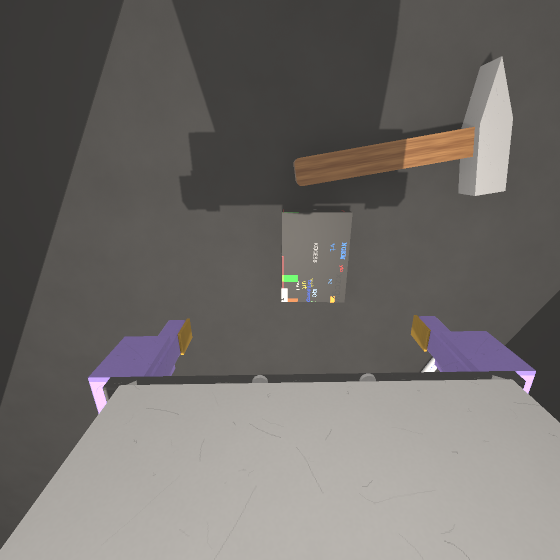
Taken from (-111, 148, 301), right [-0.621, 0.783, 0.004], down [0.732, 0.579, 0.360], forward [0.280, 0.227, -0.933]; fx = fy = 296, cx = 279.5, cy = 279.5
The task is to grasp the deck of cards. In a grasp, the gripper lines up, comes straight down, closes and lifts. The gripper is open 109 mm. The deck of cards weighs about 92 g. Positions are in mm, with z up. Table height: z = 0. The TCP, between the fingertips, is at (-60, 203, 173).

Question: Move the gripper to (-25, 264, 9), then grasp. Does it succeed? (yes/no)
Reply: no
